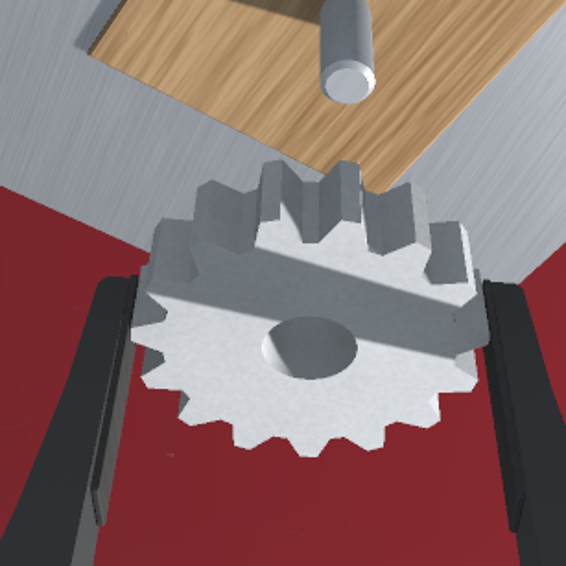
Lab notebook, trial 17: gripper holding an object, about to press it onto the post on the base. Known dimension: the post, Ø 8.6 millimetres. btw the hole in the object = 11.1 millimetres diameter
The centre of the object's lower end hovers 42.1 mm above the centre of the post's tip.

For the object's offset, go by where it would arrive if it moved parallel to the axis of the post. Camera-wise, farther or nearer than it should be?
Nearer
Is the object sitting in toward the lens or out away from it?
in
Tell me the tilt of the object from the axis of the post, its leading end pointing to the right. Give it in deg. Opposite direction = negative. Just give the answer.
-0.2
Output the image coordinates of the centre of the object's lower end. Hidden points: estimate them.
(310, 286)
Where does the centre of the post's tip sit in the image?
(347, 86)
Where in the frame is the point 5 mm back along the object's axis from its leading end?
(309, 317)
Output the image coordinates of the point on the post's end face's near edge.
(347, 68)
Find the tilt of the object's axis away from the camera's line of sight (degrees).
47.1°
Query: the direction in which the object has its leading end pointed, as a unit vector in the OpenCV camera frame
[0.01, -0.59, 0.81]
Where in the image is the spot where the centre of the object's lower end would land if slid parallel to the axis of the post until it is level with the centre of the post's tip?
(312, 81)
